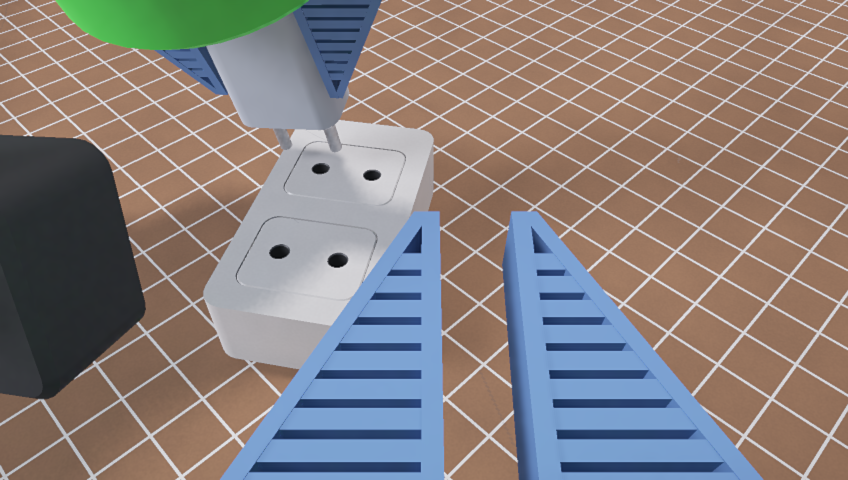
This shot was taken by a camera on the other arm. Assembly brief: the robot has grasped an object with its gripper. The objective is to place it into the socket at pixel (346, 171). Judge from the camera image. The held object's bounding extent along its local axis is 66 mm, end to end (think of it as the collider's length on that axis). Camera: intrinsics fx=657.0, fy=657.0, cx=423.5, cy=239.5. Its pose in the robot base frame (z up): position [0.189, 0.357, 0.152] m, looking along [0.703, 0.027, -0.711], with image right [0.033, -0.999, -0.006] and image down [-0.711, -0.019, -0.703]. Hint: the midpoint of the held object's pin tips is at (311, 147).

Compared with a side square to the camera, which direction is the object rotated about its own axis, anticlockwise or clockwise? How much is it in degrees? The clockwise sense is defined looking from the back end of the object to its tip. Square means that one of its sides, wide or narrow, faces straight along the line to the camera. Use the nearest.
Clockwise, 31°
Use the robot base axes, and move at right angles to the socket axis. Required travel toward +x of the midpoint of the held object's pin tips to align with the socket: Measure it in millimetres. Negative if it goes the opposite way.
-7.3
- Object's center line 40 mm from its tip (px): (277, 56)
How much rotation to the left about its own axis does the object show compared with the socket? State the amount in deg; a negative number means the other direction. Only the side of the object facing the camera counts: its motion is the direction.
0
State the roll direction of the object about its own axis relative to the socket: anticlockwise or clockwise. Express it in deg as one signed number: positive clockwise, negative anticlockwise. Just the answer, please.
0
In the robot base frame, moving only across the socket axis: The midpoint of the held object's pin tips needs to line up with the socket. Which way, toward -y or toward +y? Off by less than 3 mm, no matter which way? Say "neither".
-y
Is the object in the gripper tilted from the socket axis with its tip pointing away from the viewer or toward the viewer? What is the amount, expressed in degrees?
Away, 6°
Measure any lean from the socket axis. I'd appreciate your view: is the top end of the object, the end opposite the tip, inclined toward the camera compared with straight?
Yes
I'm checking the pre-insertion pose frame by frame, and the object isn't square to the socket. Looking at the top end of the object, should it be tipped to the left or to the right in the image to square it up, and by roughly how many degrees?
To the right, about 9°
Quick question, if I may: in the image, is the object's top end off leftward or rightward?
It is off 9° leftward.
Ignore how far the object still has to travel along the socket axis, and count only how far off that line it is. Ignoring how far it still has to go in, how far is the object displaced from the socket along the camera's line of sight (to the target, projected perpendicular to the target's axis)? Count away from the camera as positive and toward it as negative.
+9.9 mm
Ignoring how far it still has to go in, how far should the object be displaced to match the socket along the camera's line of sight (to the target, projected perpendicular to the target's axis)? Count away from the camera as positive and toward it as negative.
-9.9 mm
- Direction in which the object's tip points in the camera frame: [0.13, 0.60, 0.79]
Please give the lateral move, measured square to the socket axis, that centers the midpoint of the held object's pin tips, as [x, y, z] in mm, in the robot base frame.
[-7.3, -12.9, 0.0]
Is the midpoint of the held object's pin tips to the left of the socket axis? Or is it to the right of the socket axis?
Left
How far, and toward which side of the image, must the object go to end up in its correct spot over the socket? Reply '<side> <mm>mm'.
right 11.0mm
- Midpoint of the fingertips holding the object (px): (284, 77)
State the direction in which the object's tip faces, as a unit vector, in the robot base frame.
[0.14, -0.12, -0.98]
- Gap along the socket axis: 4.9 mm
